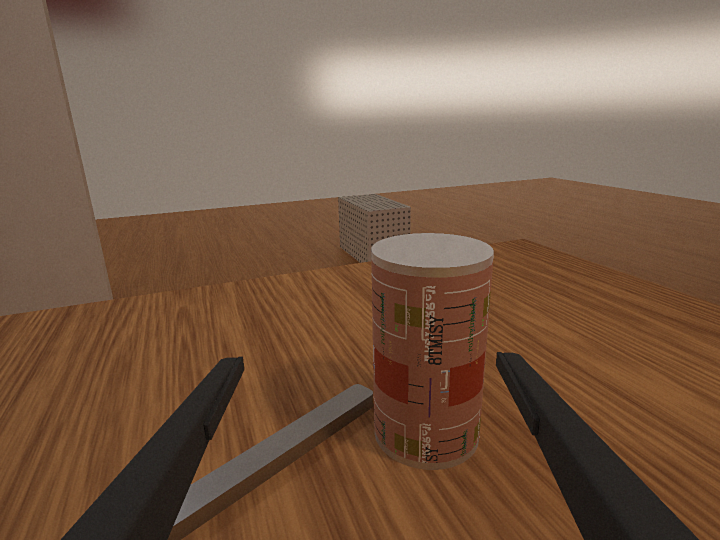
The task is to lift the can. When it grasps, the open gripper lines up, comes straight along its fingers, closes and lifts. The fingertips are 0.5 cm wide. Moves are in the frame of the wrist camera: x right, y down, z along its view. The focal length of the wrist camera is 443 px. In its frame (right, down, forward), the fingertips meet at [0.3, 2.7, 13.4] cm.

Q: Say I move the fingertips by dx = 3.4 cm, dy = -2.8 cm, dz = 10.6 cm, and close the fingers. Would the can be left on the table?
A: No

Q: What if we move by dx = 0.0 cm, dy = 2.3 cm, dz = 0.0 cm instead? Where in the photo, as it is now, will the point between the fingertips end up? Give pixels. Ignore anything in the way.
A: [369, 435]

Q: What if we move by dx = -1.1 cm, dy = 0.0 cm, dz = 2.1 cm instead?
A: [335, 348]

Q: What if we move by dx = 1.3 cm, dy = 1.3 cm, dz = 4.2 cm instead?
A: [398, 371]

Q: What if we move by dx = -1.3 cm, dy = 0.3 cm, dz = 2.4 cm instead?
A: [332, 356]

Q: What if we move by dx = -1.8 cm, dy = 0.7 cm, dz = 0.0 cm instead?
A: [309, 383]

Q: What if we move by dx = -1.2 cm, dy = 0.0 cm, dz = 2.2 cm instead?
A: [334, 347]

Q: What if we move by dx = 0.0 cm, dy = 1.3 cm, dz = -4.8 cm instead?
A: [374, 476]
